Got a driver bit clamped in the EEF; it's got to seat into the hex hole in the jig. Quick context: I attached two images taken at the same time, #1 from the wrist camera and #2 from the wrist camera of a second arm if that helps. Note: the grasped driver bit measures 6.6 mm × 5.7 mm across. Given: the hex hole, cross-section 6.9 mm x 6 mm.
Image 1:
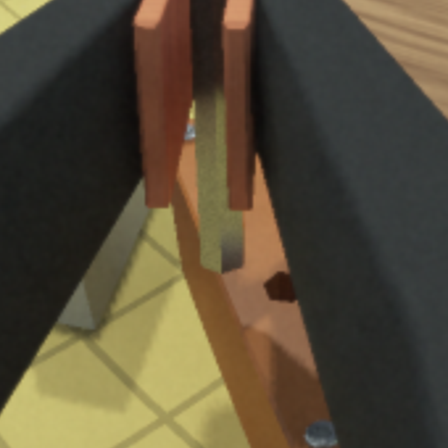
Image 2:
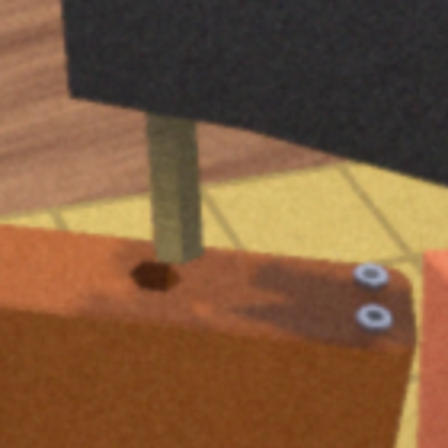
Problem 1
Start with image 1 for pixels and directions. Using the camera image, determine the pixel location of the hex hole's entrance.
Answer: (285, 286)
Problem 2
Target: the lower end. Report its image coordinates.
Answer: (223, 261)
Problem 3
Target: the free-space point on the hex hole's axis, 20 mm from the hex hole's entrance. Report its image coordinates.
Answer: (279, 189)
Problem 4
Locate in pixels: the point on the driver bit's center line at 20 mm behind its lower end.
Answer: (218, 135)
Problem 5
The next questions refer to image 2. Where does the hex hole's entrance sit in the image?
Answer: (155, 276)
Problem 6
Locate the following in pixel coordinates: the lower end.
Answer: (178, 253)
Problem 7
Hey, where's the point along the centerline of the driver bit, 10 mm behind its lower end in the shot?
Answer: (173, 180)
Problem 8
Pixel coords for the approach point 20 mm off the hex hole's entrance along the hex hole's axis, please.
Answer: (170, 147)
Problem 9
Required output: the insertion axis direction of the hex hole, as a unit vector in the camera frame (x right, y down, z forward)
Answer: [-0.04, 0.86, 0.52]
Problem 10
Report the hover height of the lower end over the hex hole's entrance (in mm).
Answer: 11.1
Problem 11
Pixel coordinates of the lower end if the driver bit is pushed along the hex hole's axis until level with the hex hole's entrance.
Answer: (169, 324)
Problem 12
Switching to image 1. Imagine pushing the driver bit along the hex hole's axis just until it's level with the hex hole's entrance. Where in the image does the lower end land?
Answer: (229, 313)
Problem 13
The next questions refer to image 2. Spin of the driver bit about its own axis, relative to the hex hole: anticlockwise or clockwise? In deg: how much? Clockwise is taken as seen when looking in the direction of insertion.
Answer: 19.2° clockwise
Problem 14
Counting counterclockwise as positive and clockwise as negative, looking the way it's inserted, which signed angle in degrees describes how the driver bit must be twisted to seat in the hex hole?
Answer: 19.2°
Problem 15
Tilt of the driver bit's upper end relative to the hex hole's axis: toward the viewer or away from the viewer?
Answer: Away
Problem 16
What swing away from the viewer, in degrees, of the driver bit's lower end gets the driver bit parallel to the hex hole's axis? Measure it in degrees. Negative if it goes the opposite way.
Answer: 5.1
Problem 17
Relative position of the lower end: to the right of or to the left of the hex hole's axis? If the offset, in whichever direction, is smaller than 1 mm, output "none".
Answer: Right
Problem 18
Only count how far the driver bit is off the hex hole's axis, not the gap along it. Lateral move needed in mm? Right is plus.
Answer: -2.5 mm
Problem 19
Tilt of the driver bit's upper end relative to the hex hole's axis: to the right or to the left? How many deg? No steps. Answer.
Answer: 9.1° left
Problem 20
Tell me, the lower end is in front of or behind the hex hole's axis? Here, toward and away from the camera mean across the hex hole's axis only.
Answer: In front
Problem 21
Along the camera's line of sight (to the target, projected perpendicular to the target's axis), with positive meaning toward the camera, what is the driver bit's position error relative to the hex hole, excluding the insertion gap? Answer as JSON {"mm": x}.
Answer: {"mm": 9.1}
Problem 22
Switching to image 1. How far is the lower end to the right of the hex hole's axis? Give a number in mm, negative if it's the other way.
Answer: -8.4
